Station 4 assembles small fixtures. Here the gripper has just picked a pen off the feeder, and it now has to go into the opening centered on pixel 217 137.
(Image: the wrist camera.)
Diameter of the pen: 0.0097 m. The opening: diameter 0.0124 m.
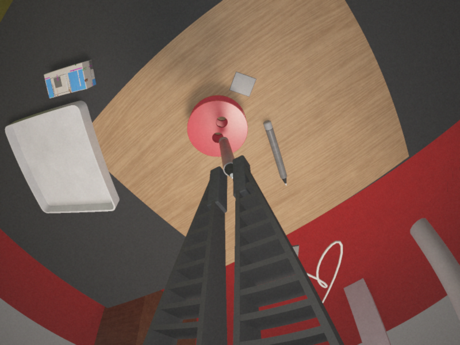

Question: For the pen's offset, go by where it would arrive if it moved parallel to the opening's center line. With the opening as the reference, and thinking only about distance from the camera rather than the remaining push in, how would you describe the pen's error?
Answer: Closer to the camera than the target

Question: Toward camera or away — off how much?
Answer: 3.9 mm toward the camera.

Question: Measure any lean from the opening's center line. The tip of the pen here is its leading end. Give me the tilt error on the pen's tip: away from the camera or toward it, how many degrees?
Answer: Away from the camera, 11°

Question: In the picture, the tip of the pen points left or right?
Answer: left

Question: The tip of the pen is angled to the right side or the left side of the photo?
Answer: It is angled to the left side.

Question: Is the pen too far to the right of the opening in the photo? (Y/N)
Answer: Y
